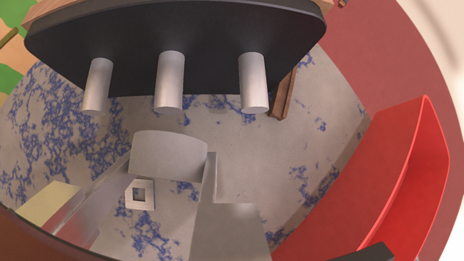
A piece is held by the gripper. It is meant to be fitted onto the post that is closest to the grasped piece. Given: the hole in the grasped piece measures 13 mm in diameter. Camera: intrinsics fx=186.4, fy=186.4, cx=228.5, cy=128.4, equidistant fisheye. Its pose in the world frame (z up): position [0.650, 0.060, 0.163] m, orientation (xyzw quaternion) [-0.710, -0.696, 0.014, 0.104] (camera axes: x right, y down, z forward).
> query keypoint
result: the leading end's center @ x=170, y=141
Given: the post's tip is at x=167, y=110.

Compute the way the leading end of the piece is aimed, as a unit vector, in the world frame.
[-0.98, 0.11, -0.13]

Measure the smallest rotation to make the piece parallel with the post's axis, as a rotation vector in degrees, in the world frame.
[0, 8, 6]

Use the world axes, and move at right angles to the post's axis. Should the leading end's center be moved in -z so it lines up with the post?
No

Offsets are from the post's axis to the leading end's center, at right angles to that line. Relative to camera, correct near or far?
Near

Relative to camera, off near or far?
Far

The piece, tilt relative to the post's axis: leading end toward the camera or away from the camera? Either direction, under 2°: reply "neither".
Away

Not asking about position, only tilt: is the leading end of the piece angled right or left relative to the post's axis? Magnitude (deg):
8° right

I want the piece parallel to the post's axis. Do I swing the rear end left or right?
Right
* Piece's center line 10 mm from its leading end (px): x=167, y=162
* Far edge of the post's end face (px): x=167, y=114
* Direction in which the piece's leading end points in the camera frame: [0.06, -0.95, 0.31]

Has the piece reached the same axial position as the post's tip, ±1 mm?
No
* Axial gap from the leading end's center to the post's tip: 12 mm
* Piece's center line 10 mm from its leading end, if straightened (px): x=170, y=162
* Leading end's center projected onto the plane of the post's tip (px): x=171, y=115
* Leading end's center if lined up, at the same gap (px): x=166, y=139
